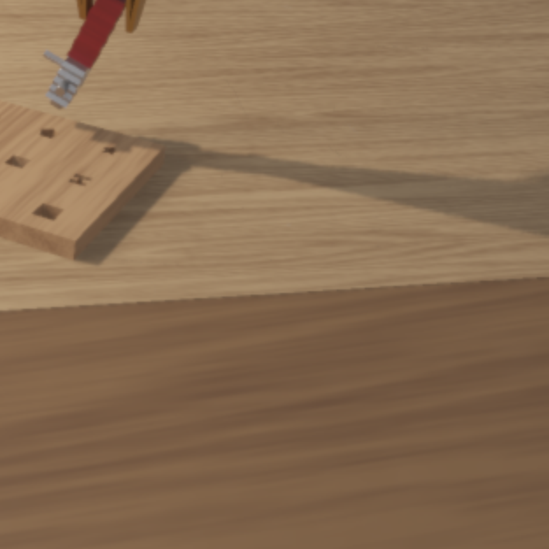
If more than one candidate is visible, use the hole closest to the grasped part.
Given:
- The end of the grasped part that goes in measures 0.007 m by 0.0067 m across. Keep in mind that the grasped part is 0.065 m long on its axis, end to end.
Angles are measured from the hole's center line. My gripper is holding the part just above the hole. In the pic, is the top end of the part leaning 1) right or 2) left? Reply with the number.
1
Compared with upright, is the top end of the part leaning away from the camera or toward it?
toward
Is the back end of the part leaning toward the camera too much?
Yes
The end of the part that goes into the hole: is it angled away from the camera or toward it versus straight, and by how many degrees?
Away from the camera, 6°
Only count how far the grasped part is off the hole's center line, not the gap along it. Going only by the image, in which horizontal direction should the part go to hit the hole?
Leftward
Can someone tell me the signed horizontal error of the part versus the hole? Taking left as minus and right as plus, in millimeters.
+2.1 mm
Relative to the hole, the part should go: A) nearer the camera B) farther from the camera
A
